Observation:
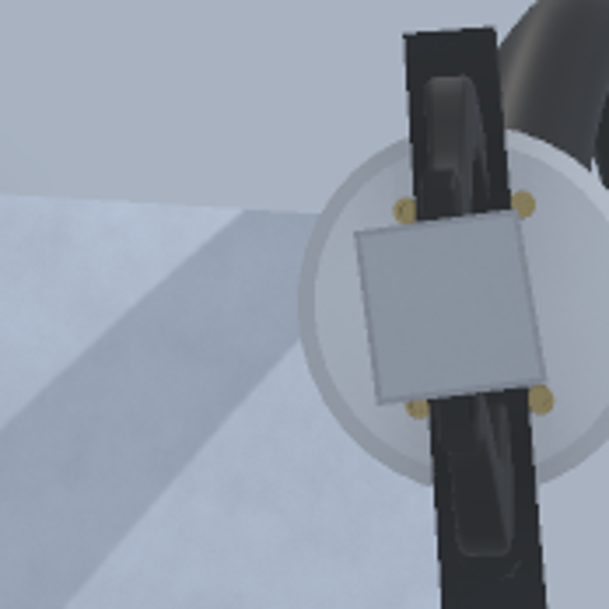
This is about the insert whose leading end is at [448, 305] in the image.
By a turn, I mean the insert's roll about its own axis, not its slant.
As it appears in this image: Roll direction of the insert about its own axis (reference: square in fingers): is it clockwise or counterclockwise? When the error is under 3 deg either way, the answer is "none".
counterclockwise
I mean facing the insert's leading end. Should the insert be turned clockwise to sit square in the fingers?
yes
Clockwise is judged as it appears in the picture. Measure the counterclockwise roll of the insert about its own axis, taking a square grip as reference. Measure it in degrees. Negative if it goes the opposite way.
+5
